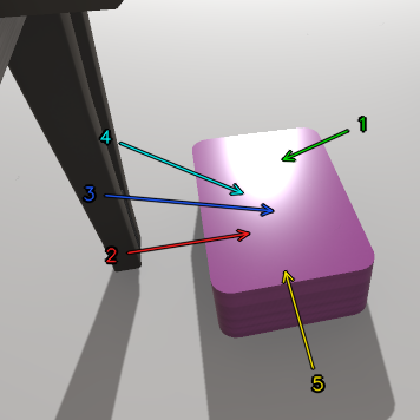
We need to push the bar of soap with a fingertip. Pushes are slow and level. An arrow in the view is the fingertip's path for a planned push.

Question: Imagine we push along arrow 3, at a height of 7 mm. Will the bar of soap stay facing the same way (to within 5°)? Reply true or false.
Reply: false
